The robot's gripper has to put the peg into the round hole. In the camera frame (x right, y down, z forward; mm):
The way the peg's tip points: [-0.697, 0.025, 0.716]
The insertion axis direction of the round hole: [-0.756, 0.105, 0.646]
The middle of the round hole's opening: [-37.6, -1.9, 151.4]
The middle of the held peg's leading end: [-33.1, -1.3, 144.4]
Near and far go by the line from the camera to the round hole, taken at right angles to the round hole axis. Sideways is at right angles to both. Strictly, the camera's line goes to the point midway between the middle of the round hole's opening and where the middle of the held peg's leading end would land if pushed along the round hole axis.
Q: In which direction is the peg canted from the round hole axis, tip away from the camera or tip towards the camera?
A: away
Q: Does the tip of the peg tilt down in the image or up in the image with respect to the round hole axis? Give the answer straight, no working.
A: up
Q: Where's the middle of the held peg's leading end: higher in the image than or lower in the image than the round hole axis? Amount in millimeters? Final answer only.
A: lower, 1 mm
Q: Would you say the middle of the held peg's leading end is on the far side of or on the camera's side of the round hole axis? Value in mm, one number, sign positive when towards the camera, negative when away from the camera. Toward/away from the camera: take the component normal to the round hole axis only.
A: 3
